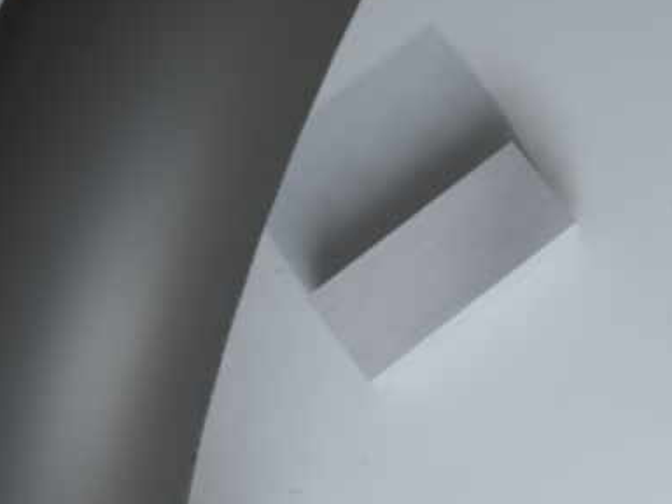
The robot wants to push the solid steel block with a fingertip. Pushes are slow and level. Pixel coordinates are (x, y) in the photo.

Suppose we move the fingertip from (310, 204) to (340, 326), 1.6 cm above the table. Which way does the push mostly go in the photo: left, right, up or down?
down

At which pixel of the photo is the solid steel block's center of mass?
(445, 266)

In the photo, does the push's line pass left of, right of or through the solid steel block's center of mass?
Left of it

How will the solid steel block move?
It slides, and turns counterclockwise by about 25° (seen from above).
